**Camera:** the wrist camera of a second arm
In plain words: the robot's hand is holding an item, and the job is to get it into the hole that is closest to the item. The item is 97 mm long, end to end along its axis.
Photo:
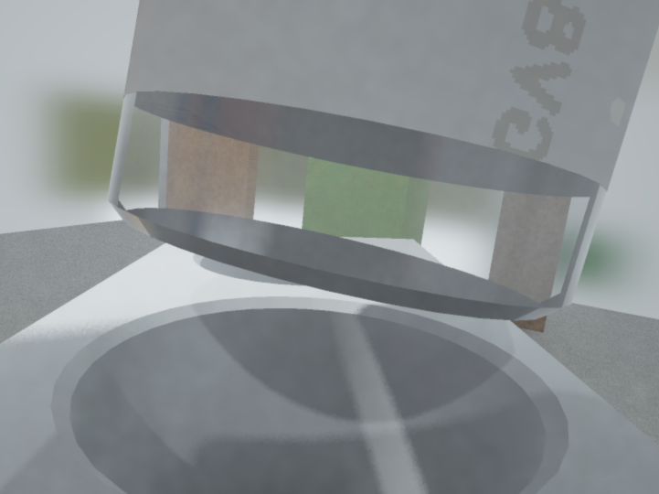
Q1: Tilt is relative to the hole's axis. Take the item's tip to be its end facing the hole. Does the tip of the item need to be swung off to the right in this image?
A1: Yes.
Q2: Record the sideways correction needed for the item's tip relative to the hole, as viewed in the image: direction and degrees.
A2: Right, 11°
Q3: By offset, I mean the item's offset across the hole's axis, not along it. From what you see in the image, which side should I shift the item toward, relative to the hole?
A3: The left
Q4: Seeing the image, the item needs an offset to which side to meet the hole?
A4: The left
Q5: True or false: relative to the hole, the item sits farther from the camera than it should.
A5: True
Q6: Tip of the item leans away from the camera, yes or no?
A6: No
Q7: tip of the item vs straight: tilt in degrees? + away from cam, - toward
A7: -4°
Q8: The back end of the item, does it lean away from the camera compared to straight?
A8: Yes
